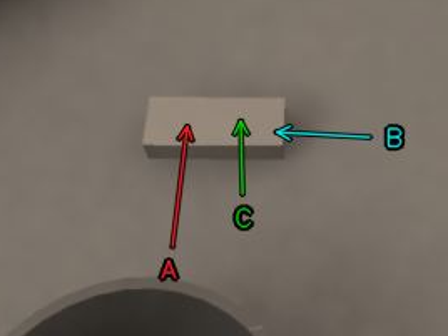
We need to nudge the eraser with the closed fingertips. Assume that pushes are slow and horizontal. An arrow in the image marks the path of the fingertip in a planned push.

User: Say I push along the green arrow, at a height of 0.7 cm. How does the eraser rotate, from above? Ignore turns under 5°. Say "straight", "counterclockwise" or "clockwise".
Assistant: counterclockwise
